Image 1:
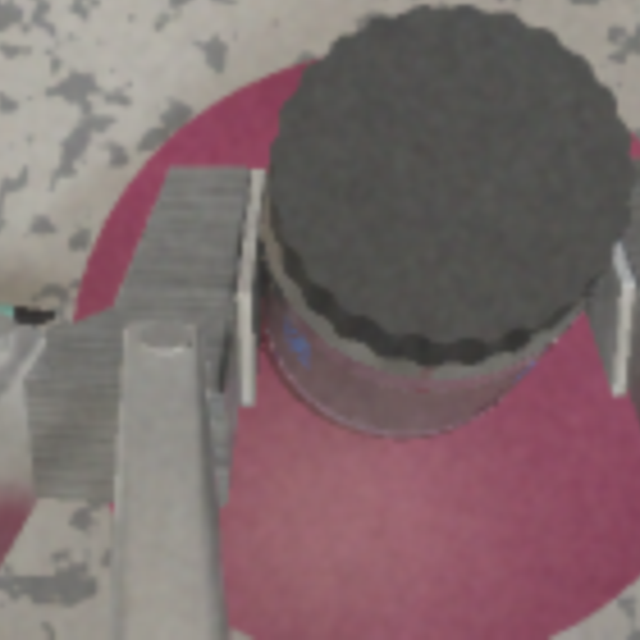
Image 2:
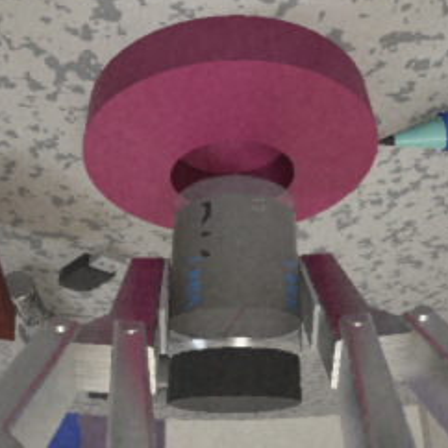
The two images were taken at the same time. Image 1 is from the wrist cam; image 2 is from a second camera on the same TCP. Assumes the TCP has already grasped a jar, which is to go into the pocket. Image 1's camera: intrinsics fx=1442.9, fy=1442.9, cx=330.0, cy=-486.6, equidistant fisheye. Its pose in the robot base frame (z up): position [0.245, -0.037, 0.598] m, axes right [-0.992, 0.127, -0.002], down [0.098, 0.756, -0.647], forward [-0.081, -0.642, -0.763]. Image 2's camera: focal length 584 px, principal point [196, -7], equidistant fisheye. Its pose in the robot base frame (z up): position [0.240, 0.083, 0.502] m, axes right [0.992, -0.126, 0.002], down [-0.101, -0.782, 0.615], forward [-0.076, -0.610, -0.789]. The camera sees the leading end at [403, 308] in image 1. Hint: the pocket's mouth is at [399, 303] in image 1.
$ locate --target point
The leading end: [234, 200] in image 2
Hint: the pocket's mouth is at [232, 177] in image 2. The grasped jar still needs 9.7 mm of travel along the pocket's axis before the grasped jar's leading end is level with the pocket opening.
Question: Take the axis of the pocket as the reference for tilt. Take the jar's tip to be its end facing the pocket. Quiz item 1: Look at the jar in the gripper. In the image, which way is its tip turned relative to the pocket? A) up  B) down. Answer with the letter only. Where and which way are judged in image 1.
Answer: B
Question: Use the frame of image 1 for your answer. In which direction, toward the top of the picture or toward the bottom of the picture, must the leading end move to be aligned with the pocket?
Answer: Up
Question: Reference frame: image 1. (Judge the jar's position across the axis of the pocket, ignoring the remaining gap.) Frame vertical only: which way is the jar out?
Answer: Toward the bottom
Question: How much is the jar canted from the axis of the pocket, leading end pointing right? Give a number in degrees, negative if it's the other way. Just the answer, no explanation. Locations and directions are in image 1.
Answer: -2
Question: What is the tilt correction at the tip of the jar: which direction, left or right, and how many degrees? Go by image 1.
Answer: Right, 2°
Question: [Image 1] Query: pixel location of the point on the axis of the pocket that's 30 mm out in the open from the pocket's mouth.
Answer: [411, 263]
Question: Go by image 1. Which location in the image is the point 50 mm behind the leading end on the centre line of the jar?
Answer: [443, 199]
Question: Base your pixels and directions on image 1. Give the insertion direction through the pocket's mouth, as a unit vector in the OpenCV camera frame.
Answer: [0.00, 0.65, 0.76]
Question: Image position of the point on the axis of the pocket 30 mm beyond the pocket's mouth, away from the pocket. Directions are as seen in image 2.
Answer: [236, 265]
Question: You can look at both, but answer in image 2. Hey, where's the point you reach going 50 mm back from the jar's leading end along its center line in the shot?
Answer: [234, 367]
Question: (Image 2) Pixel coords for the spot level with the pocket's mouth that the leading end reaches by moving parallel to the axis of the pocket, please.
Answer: [232, 173]
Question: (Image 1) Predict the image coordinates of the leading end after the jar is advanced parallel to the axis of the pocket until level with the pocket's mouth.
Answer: [400, 319]
